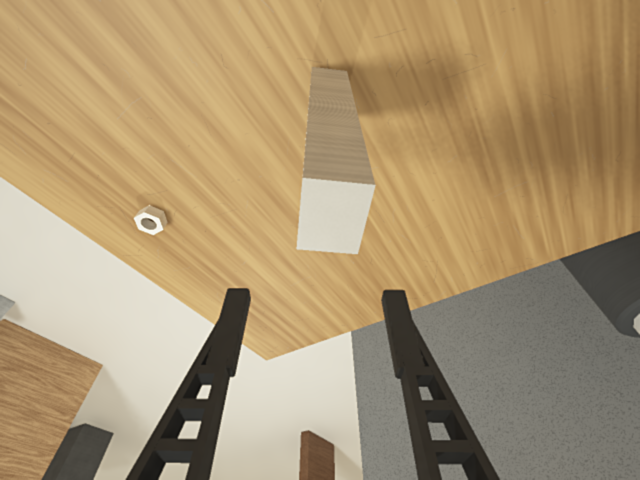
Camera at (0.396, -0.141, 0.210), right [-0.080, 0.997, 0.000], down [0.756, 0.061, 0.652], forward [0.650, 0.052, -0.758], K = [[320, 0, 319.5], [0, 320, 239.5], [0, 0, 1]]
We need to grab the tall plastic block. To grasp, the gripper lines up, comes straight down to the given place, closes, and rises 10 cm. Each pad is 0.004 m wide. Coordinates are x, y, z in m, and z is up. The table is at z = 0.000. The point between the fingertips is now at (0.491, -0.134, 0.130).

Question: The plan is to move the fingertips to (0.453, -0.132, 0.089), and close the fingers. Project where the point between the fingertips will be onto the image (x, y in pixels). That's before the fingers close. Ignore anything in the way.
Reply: (329, 154)

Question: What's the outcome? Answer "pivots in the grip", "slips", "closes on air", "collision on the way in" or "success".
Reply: success

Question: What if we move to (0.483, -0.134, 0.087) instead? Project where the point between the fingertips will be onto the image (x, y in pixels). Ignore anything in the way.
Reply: (318, 212)

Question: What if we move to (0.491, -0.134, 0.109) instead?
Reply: (316, 254)

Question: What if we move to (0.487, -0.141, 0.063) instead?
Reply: (305, 190)

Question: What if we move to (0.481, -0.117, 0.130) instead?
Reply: (364, 279)
